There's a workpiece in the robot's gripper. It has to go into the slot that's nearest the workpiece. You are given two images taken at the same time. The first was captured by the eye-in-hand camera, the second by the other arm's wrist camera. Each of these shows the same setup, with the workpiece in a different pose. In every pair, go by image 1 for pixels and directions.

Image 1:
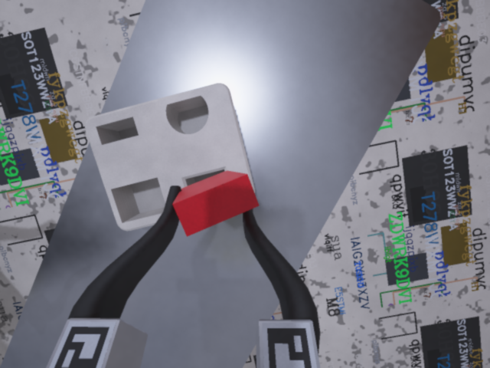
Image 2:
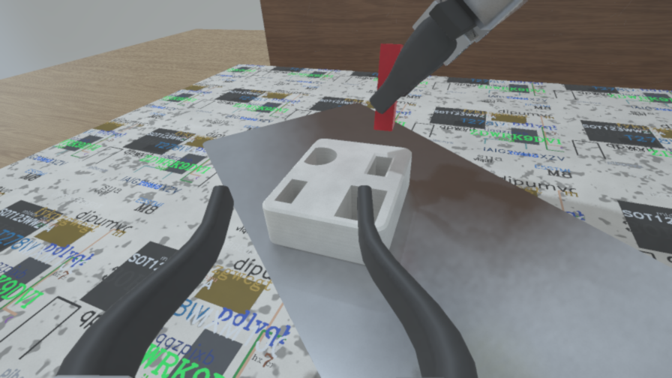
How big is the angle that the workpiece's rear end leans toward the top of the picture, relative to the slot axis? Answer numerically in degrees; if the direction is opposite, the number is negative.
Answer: 2.3
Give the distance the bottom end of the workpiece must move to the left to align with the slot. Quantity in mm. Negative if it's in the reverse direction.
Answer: 6.4
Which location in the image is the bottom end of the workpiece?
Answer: x=208, y=189
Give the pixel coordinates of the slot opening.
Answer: x=206, y=183

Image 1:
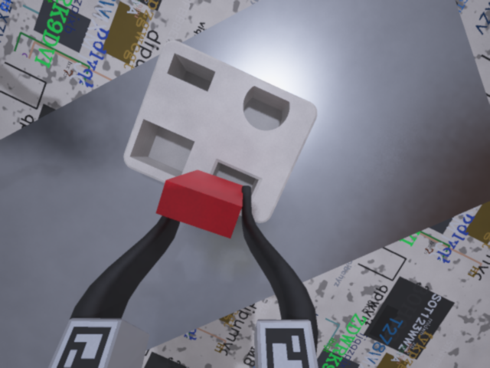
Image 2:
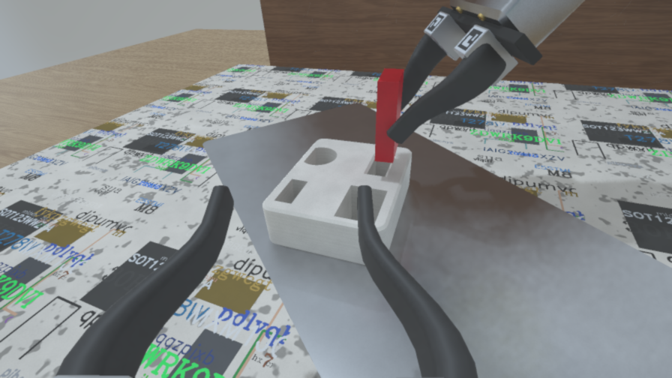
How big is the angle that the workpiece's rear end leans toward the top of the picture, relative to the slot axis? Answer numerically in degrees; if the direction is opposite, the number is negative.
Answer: -0.7
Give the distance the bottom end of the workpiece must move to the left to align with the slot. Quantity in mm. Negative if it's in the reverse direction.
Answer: -10.4
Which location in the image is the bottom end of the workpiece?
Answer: x=217, y=187
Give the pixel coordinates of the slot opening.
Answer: x=234, y=180

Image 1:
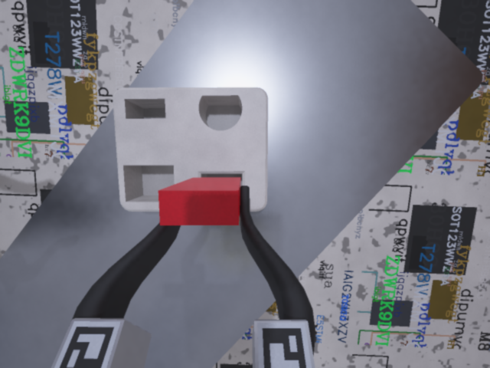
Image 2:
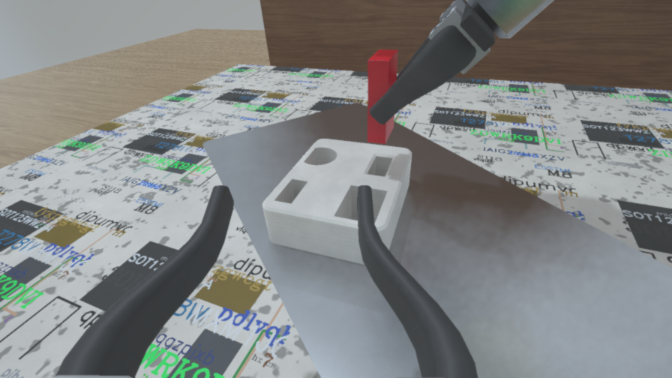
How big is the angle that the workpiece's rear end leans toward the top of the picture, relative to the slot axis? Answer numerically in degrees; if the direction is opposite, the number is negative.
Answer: 0.0
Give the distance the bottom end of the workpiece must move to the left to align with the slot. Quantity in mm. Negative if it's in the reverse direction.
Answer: -0.3
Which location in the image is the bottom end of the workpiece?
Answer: x=216, y=188
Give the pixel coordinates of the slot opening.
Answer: x=221, y=183
